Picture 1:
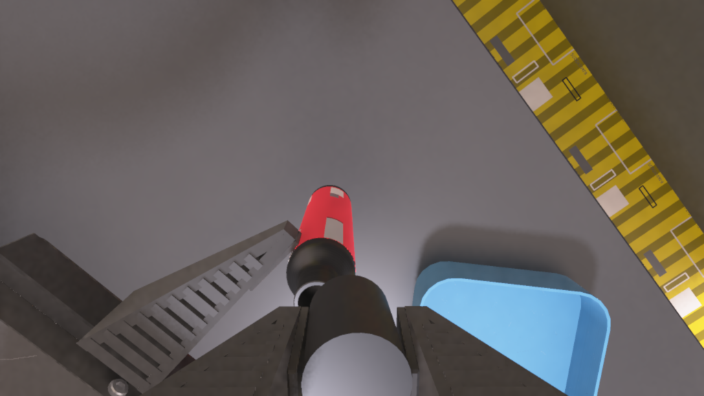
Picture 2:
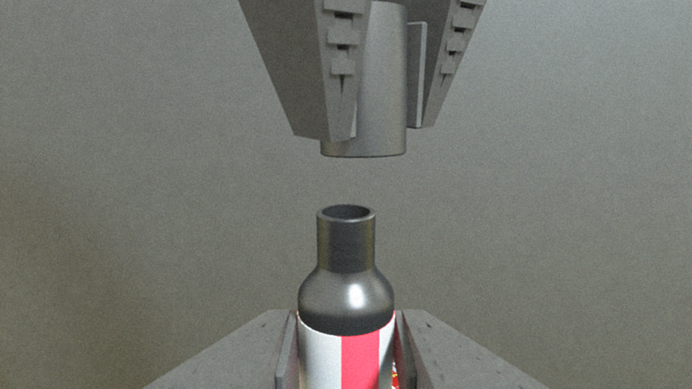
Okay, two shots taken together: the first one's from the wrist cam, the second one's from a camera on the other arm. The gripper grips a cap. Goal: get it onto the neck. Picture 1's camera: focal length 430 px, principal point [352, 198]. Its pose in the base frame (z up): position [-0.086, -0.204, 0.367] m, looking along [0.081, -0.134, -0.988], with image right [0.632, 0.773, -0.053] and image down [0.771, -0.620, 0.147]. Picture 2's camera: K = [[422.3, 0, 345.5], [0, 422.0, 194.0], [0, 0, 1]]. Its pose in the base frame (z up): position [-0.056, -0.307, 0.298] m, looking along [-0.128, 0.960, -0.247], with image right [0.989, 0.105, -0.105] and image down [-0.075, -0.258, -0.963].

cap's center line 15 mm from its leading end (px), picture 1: [353, 350]
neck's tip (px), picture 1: [317, 303]
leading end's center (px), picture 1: [349, 312]
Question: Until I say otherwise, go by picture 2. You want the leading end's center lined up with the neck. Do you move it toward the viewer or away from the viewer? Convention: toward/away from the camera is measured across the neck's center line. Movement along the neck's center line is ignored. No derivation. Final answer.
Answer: toward
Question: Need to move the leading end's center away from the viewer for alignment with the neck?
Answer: no
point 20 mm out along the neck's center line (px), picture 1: [310, 355]
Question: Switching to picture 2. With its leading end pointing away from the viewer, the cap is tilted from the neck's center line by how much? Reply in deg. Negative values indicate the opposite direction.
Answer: -4
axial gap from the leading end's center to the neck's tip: 9.1 mm
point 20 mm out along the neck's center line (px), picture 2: [345, 94]
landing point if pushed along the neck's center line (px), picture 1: [348, 292]
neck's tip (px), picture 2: [345, 211]
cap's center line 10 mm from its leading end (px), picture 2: [362, 98]
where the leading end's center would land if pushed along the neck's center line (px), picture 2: [362, 201]
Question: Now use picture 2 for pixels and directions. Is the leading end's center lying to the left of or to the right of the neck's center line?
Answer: right
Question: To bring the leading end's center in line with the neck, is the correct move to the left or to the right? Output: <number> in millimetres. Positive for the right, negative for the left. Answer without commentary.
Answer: -3.0
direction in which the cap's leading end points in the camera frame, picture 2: [0.02, 0.98, 0.19]
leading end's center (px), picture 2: [363, 153]
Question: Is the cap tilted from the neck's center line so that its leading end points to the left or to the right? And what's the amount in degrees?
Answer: 1 deg right
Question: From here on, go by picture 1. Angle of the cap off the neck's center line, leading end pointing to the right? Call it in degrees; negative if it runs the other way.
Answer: -2
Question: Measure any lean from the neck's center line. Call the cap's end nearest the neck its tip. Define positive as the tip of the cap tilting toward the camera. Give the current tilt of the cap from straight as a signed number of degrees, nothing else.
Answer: -4
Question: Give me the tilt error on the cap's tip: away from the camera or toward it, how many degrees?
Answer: Away from the camera, 4°
